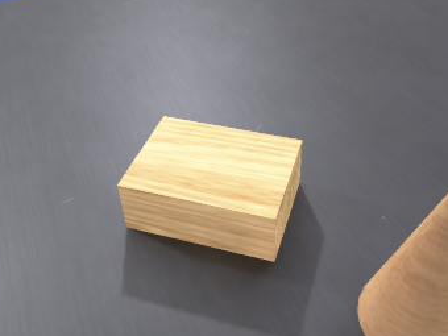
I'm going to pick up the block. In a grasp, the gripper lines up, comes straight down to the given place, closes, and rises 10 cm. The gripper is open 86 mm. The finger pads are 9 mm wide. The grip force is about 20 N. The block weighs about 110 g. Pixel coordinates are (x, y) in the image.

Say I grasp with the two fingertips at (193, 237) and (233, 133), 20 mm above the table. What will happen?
It's held firmly, and lifts cleanly.
